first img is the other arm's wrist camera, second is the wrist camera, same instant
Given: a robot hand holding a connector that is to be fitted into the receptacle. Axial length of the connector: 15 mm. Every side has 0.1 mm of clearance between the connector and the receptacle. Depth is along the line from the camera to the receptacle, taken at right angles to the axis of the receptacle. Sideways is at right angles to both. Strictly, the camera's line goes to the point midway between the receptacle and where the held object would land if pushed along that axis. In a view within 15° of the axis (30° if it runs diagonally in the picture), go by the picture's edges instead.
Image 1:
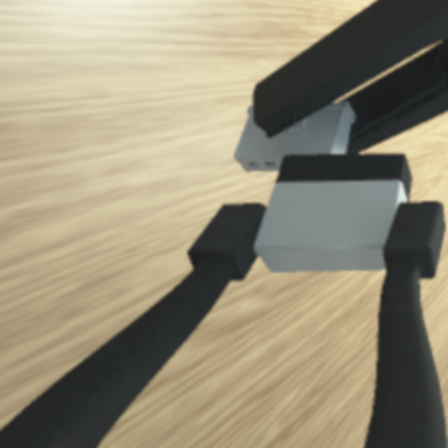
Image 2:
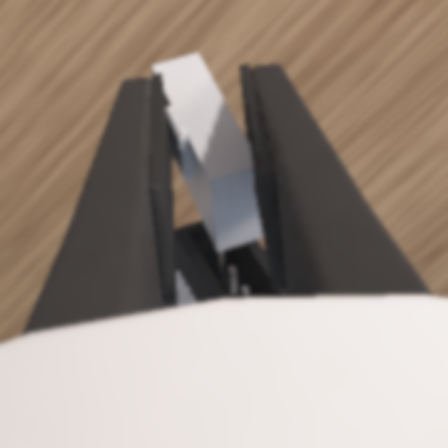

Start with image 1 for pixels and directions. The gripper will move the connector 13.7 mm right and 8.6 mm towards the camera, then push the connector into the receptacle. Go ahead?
Not yet. Swing the connector's back end 5 deg away from the camera, pivoting on its leading end. Twist it 5 deg counterclockwise, as seen from its back end. Then make that move, and slide it straight in.
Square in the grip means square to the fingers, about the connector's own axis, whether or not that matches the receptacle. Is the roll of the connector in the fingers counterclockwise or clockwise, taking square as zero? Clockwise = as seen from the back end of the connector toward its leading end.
Counterclockwise
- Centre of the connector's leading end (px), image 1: (287, 163)
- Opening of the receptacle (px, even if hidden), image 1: (349, 167)
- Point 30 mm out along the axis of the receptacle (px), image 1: (370, 76)
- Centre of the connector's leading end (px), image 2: (211, 188)
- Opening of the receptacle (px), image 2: (245, 281)
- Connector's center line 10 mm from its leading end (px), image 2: (206, 140)
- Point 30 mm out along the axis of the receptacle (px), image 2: (242, 114)
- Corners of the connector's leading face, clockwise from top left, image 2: (165, 143), (206, 131), (262, 238), (218, 252)
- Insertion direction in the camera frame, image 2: [0.05, 0.82, 0.57]
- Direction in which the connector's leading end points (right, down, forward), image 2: [0.10, 0.78, 0.62]
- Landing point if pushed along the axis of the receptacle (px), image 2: (212, 205)
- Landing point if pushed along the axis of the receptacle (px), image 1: (283, 174)
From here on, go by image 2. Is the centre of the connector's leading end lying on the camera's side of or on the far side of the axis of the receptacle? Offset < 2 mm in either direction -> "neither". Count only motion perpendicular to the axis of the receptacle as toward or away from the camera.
Far side
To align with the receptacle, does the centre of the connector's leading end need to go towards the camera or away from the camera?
Towards
